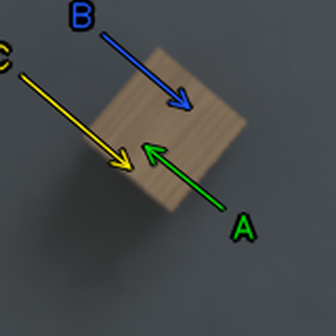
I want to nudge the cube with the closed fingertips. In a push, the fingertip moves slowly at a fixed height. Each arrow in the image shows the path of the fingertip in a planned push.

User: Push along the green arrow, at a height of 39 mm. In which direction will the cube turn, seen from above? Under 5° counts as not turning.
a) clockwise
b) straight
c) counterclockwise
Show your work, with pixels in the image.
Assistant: The push goes from [222, 208] to [145, 146].
In the image, it goes mostly left.
The center of mass is at [164, 133].
The push's line passes below the center of mass.
Pushing left, below the center of mass, turns it clockwise.
Answer: a
